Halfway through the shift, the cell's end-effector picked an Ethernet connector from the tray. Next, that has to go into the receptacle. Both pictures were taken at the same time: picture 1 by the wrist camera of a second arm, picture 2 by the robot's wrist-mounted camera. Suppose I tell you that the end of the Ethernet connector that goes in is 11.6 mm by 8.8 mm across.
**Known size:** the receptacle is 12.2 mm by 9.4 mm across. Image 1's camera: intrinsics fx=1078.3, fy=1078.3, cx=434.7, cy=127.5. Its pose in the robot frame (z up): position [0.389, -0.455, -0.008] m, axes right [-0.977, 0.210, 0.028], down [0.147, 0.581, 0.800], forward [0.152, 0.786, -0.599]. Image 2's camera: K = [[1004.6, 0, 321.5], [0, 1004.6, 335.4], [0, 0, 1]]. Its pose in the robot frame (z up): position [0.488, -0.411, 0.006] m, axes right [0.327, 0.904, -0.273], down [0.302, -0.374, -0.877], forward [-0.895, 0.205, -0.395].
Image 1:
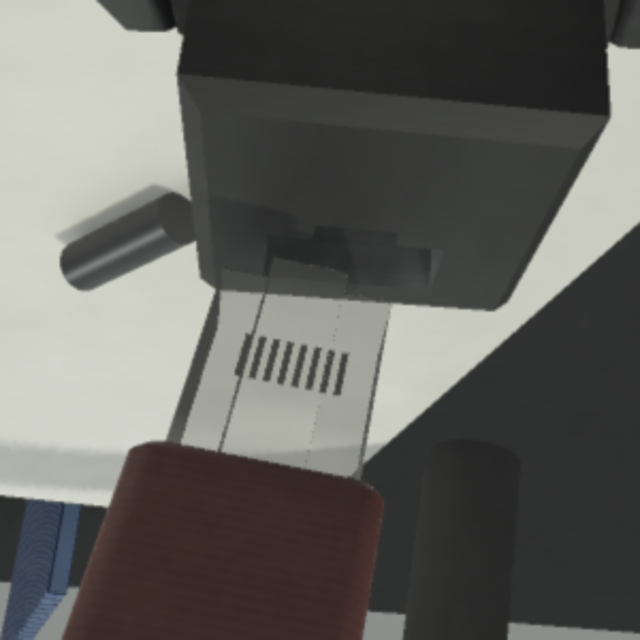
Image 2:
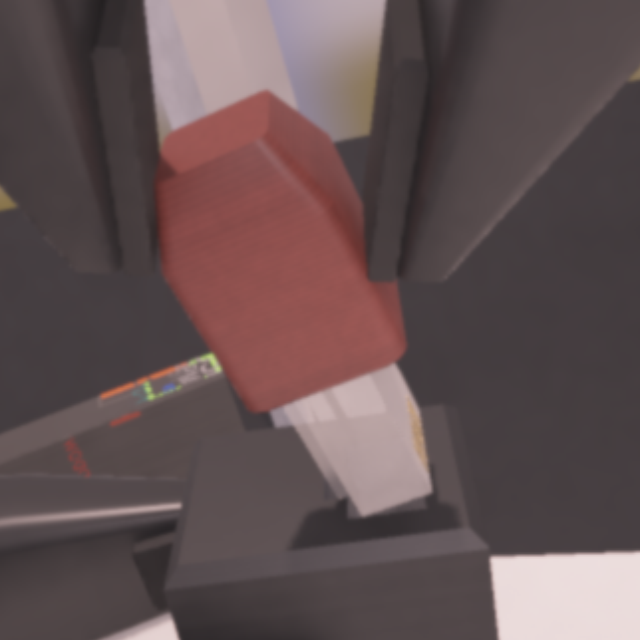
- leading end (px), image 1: (303, 311)
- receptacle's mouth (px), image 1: (351, 263)
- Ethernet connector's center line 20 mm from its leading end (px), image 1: (231, 596)
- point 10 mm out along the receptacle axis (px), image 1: (341, 404)
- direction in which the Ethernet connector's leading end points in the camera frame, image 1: [0.11, -0.68, 0.72]
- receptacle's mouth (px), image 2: (383, 475)
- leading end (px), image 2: (392, 462)
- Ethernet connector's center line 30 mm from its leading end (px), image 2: (246, 195)
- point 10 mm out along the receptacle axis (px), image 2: (369, 386)
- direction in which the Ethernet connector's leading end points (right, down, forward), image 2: [0.41, 0.75, 0.52]
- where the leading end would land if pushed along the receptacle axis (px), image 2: (397, 491)
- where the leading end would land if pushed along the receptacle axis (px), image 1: (307, 266)

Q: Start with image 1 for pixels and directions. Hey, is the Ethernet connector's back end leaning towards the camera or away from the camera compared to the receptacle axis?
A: towards

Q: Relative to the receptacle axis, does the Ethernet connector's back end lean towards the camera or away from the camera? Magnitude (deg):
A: towards, 15.6 degrees

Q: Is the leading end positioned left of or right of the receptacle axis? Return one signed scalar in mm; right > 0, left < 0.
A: -3.0

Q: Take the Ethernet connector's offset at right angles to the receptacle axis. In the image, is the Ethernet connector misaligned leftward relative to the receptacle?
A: Yes

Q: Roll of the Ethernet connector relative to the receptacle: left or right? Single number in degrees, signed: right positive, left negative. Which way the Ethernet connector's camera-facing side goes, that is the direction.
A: +1.1

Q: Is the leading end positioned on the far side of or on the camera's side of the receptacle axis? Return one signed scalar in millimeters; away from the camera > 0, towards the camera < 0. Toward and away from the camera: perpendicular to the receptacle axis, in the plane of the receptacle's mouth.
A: +1.0

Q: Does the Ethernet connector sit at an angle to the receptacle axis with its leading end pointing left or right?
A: right

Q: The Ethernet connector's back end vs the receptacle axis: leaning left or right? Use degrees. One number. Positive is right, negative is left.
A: -6.9

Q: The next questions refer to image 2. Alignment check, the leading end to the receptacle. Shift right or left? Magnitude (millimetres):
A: left, 1.0 mm

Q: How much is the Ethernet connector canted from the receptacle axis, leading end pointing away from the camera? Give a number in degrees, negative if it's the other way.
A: +7.2

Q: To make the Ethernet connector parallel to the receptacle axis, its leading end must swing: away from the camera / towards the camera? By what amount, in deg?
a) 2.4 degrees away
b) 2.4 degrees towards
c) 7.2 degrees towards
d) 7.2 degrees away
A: c

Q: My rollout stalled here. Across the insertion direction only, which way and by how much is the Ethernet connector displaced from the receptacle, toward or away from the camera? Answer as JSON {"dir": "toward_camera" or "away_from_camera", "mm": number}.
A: {"dir": "toward_camera", "mm": 3.0}

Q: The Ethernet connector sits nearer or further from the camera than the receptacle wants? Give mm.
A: Nearer, 3.0 mm.
